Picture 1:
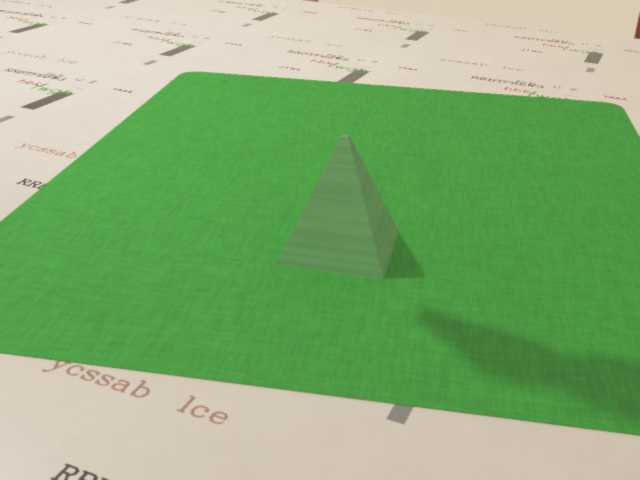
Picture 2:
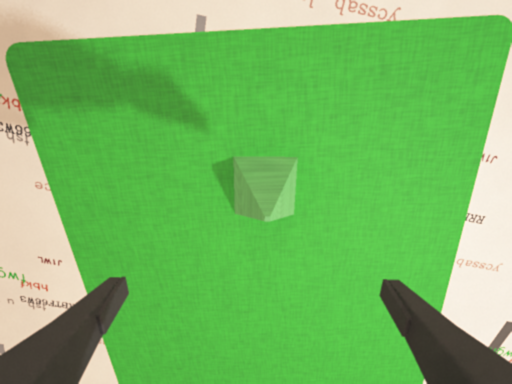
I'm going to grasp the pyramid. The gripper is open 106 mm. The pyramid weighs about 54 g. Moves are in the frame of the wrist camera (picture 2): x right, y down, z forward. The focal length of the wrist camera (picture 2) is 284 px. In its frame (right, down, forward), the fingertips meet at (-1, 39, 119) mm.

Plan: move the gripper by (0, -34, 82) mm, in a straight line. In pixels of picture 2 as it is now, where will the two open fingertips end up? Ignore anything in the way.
(180, 199) and (330, 200)

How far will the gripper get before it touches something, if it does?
All the way

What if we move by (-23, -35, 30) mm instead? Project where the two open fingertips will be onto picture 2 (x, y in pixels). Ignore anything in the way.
(108, 200) and (311, 201)

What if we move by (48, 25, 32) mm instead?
(245, 311) and (444, 313)
